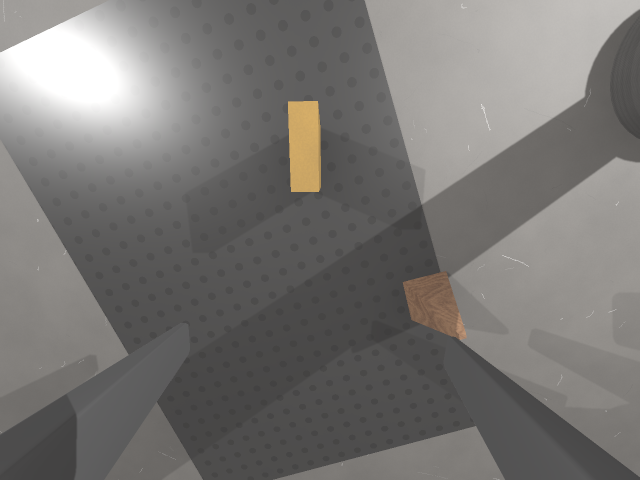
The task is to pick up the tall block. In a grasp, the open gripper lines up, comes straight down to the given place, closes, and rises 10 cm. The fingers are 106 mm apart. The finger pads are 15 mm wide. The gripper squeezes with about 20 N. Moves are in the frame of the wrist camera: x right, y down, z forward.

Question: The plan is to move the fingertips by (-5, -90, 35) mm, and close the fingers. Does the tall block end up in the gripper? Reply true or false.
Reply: true

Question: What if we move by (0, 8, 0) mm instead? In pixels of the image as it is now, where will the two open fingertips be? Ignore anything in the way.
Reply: (189, 355) and (445, 368)

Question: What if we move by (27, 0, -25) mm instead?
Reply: (235, 365) and (568, 382)

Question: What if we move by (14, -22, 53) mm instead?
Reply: (253, 270) and (427, 278)

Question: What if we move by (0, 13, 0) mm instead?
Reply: (189, 367) and (445, 380)
